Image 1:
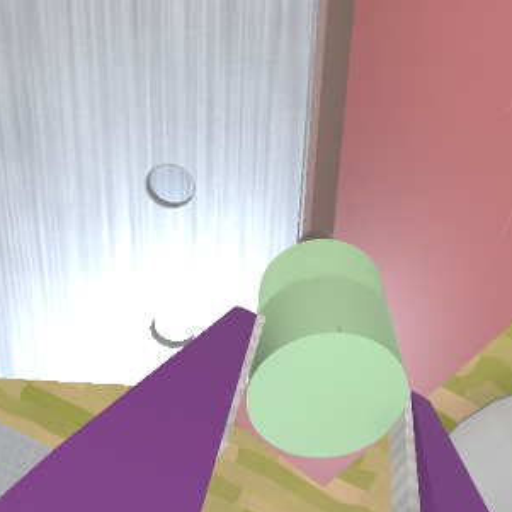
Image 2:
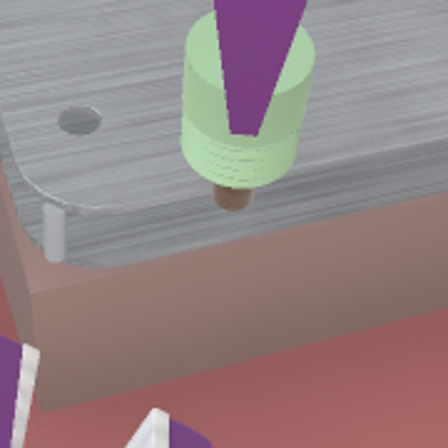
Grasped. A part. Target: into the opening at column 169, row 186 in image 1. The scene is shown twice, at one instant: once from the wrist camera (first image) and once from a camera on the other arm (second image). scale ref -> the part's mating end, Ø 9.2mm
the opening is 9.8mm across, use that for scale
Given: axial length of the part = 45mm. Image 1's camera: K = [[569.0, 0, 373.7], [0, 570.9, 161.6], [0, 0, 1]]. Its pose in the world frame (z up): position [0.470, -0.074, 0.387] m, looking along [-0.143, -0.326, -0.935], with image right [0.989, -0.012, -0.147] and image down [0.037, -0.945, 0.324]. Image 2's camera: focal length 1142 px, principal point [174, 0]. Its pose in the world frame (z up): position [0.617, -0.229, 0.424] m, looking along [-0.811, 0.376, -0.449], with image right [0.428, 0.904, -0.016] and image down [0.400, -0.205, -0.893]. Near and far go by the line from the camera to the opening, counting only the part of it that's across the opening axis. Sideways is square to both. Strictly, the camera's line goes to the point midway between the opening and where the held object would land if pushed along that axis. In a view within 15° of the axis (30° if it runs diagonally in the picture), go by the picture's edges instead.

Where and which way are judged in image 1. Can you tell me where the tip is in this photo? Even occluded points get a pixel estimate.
[317, 246]
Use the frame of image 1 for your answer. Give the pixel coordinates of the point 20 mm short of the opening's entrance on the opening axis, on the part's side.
[138, 229]
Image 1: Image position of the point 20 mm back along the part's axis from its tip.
[321, 300]
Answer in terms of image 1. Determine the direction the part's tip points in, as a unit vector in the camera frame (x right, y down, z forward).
[-0.13, -0.38, 0.92]
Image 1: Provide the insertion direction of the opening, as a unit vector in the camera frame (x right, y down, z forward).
[-0.05, -0.35, 0.94]
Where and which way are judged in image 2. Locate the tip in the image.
[232, 194]
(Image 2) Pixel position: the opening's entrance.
[228, 91]
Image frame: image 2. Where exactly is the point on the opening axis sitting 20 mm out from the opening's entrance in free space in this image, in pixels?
[234, 26]
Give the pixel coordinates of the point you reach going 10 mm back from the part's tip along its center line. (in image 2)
[235, 165]
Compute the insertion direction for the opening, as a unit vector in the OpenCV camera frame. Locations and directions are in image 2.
[-0.05, 0.79, 0.61]
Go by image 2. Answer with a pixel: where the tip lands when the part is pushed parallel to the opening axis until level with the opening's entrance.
[232, 197]
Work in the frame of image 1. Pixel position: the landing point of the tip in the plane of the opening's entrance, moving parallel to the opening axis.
[318, 244]
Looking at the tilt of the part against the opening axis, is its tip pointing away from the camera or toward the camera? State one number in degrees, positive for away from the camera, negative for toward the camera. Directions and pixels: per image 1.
0
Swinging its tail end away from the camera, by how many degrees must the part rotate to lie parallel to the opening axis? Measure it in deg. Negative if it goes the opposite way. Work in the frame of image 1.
0
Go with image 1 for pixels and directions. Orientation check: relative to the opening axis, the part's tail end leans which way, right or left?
right
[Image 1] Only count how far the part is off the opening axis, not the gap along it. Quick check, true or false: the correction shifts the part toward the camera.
True
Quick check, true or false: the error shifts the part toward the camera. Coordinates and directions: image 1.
False
